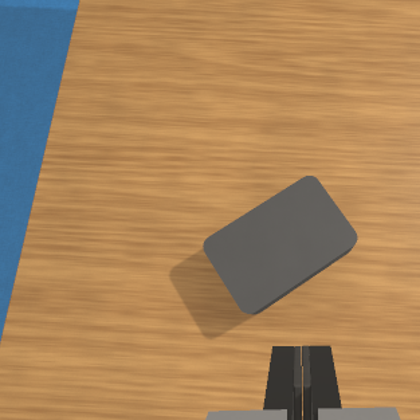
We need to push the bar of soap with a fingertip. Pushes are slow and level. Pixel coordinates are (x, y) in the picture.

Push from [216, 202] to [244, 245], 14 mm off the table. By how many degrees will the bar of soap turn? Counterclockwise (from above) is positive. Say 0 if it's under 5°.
24
